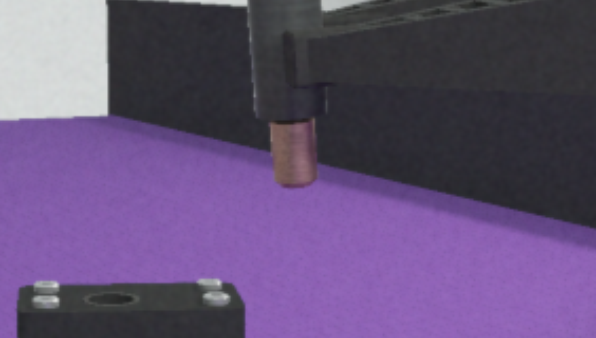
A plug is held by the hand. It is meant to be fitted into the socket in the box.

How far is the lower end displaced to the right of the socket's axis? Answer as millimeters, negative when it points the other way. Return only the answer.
36.2

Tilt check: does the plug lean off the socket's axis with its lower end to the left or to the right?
Right

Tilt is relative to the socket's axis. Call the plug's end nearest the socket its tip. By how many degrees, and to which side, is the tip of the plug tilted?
5° to the right

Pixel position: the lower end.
[296, 185]

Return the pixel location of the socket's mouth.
[111, 299]

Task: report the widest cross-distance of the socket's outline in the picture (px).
46 px

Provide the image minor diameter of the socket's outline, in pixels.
11 px

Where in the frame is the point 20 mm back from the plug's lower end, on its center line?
[289, 82]

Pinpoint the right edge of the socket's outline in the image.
[134, 299]

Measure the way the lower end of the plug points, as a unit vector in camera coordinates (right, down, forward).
[0.06, 0.93, 0.35]

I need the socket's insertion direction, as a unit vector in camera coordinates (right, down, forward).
[-0.02, 0.96, 0.29]

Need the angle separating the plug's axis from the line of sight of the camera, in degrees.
78°

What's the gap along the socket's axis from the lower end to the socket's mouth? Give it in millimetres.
22.4 mm

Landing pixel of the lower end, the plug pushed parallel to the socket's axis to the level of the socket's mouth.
[293, 296]

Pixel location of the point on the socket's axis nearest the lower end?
[109, 185]

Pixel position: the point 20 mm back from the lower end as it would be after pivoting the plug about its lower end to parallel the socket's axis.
[298, 81]
